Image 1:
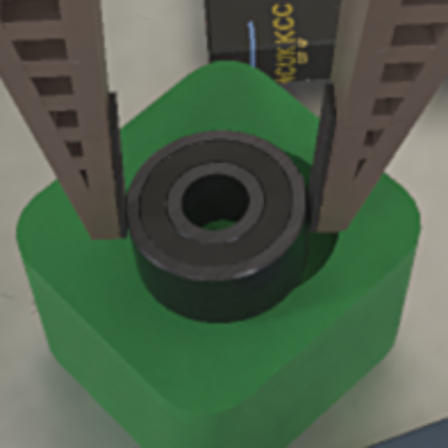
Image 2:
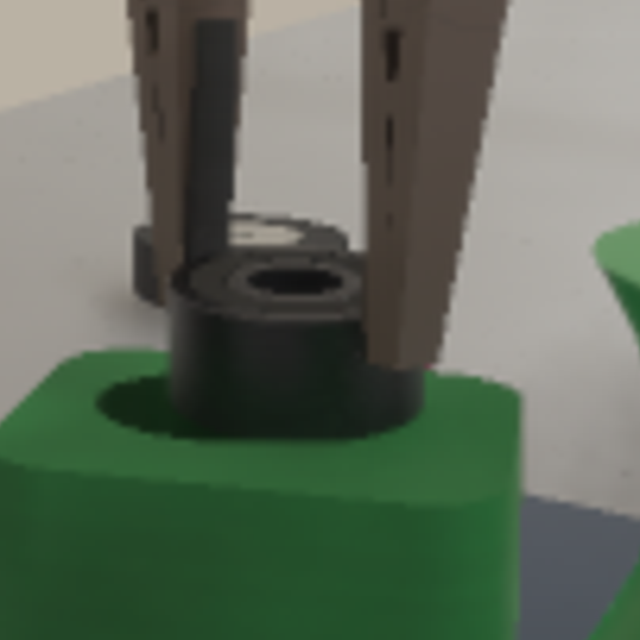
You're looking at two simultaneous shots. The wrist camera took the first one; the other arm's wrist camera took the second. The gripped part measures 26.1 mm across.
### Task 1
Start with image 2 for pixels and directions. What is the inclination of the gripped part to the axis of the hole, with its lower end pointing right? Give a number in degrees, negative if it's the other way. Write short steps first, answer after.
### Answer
Lower end at [295, 396]
10 mm back along its center line: [295, 304]
If it were straight, that would be at [297, 301]
The difference has a component of 2.1 px left
At about 9.85 px/mm, that's 2.1 / 9.85 = 0.2 mm
Its top leans asin(0.2 / 10) = 1° that way, so its lower end points right
Answer: 1
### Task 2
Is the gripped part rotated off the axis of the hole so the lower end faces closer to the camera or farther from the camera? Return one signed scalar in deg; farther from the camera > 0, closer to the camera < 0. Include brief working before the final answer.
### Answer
If it were straight, the gripped part would be seen about 75° from end-on
It's seen about 70° from end-on
Its top leans 75 - 70 = 5° closer to the camera, so its lower end points farther from the camera
Answer: 5
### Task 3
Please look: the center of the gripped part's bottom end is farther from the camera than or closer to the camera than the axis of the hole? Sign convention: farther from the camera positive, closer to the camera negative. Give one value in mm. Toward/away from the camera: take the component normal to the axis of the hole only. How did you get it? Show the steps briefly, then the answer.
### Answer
Image 2: lower end at [295, 396], hole at [224, 405]
Image 1: lower end at [221, 248], hole at [251, 219]
Let g be the gap along the axis, d the offset away from image 2's camera, and s the offset to the right in image 2
s ≈ 7.2 mm
In image 2 it looks 1.2 mm out along the axis: 0.96 g + 0.27 d = 1.2
In image 1 it looks -4.4 mm across the axis (right is positive): 0.8 d - 0.6 s = -4.4
Solving: g = 1.3 mm, d = -0.1 mm
Answer: -0.1
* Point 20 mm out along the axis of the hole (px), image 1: [251, 149]
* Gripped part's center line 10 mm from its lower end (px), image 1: [216, 211]
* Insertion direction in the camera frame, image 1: [0.09, 0.47, 0.88]
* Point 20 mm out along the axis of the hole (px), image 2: [228, 216]
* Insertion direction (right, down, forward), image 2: [-0.01, 1.00, 0.07]
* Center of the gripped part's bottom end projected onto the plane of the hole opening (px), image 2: [295, 408]
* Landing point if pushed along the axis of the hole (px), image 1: [221, 252]
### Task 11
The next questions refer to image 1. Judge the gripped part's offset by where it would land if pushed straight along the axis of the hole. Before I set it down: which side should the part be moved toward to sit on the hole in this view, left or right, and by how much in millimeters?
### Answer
Right, 4.5 millimeters
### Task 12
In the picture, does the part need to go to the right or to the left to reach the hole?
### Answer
It needs to go to the right.
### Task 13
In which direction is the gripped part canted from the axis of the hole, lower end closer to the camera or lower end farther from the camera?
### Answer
Closer
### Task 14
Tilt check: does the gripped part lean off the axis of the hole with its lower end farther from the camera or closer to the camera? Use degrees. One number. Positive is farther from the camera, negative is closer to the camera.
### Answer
-4
